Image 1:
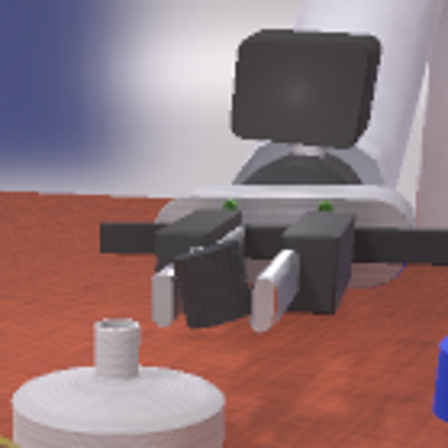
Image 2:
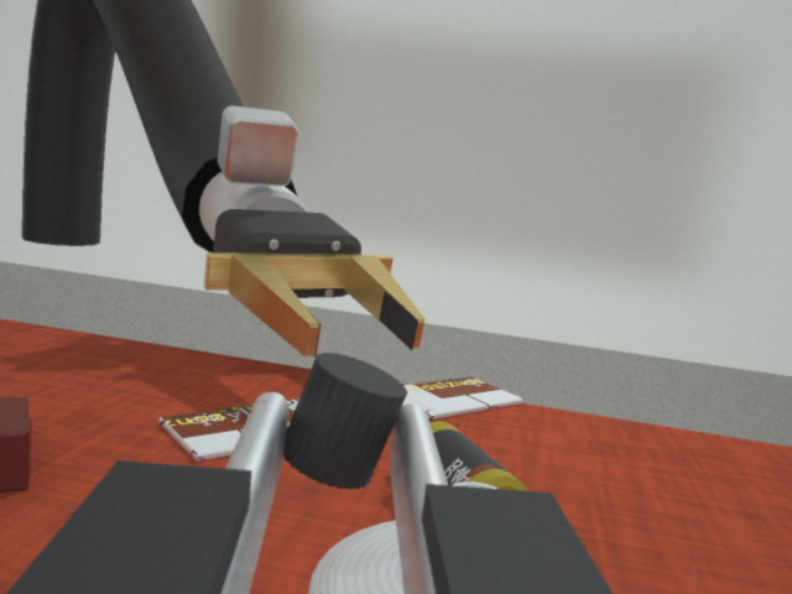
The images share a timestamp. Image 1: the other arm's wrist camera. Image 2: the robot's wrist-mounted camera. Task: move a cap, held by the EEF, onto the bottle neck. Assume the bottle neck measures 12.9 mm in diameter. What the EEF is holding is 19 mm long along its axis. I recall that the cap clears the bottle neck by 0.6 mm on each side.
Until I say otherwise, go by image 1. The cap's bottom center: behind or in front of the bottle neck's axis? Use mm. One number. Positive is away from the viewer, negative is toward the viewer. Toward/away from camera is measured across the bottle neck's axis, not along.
-9.3

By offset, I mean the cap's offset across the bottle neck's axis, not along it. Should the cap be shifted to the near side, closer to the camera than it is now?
No

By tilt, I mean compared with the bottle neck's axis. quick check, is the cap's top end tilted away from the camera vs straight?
yes

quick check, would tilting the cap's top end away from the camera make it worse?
yes

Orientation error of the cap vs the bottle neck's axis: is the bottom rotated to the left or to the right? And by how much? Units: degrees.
15 degrees right

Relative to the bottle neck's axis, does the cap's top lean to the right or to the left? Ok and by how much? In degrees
15 degrees left
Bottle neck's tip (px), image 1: [117, 324]
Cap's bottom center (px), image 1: [221, 318]
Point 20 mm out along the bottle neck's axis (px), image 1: [117, 254]
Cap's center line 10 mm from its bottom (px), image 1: [212, 283]
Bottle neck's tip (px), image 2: [478, 496]
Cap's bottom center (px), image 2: [325, 462]
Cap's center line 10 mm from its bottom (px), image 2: [344, 416]
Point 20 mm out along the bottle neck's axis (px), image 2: [492, 398]
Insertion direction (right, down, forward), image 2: [-0.11, 0.98, 0.17]
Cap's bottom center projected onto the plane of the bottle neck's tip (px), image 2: [323, 480]
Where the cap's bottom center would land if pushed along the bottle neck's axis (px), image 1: [221, 332]

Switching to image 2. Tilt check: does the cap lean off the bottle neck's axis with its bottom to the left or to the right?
Left

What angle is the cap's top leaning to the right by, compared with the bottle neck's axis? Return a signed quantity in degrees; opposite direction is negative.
+16
